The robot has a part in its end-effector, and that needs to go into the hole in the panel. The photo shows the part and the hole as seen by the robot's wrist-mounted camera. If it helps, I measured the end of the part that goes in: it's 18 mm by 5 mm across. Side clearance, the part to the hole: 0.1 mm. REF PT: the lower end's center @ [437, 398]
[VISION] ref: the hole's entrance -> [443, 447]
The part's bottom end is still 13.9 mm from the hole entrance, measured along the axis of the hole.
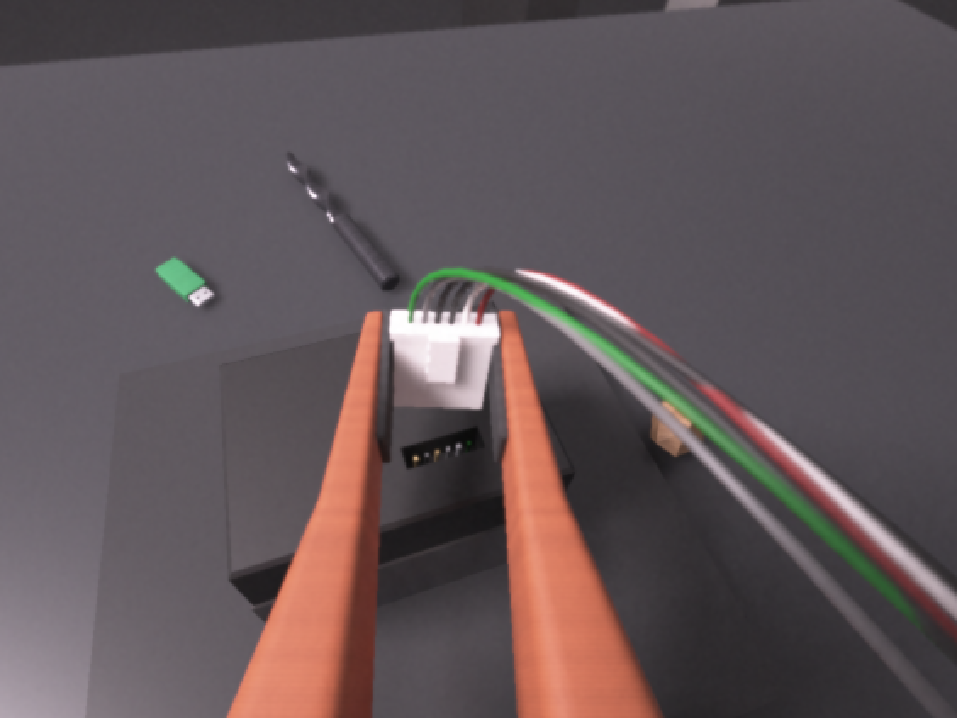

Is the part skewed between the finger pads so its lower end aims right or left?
Left
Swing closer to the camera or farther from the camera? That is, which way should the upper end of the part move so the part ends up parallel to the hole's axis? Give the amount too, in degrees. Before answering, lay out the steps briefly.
If it were straight, the part would be seen about 29° from end-on
It's seen about 36° from end-on
Its upper end leans 36 - 29 = 7° farther from the camera, so its lower end points closer to the camera
Final answer: Closer, 7°
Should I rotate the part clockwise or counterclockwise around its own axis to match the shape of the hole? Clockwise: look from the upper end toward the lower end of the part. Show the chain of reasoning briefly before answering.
Across its lower end, its midline runs from [394, 397] to [480, 399]
Matched to the hole, that would run from [395, 407] to [477, 389]
So it's rolled about 17° clockwise
Final answer: Counterclockwise
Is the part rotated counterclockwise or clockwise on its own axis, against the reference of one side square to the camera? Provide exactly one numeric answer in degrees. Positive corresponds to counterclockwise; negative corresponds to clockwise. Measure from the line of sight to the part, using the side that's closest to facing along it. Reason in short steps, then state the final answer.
Across its lower end, its midline runs from [394, 397] to [480, 399]
Square to the camera, that would run from [394, 393] to [480, 402]
So it's rolled about 5° counterclockwise
Final answer: 5
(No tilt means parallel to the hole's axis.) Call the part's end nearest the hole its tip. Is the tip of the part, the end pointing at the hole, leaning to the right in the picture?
No
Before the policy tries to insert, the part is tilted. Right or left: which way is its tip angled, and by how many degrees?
Left, 2 degrees
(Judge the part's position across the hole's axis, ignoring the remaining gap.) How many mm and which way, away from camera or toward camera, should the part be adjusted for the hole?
4.3 mm toward the camera.
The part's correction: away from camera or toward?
Toward the camera.
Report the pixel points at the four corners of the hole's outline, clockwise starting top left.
[400, 447], [477, 426], [485, 447], [406, 470]
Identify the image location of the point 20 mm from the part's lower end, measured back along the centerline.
[443, 333]
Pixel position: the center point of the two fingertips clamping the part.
[441, 325]
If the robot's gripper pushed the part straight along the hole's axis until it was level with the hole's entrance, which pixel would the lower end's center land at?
[436, 428]
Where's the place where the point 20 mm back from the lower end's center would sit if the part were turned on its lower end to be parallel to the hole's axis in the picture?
[439, 343]
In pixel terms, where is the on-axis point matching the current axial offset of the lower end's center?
[444, 417]
